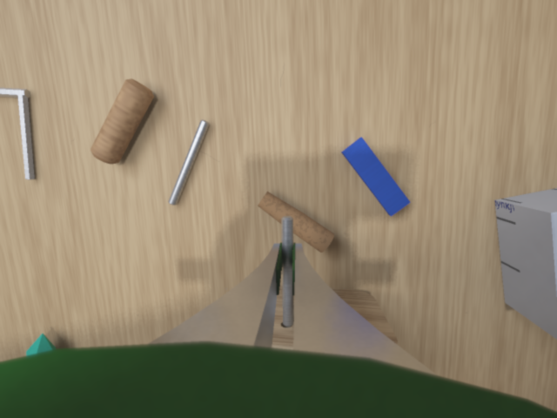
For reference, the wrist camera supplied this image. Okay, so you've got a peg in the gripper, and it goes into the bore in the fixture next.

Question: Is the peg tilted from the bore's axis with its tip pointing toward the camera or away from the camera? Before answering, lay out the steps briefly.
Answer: If it were straight, the peg would be seen about 59° from end-on
It's seen about 56° from end-on
Its back end leans 59 - 56 = 3° toward the camera, so its tip points away from the camera
Final answer: away
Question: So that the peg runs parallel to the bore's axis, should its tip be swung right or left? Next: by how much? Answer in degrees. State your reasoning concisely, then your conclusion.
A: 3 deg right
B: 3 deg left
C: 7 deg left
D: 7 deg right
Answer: Tip at (288, 324)
50 mm back along its center line: (287, 217)
If it were straight, that would be at (293, 216)
The difference has a component of 5.7 px left
At about 2.38 px/mm, that's 5.7 / 2.38 = 2.4 mm
Its back end leans asin(2.4 / 50) = 3° that way, so its tip points right
Final answer: B
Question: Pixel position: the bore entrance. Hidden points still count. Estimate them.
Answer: (286, 324)
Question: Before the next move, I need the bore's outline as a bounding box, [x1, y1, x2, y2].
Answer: [280, 321, 292, 328]
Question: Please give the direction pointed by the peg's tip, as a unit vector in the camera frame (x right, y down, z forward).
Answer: [0.01, 0.97, 0.23]
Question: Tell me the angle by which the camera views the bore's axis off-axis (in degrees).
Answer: 59 deg
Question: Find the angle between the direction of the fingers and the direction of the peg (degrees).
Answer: 90 deg
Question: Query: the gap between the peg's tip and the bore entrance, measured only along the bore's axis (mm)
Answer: 0.3 mm
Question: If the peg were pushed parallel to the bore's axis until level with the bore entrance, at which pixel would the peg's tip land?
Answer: (288, 324)
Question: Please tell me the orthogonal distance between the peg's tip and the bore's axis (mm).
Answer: 0.9 mm
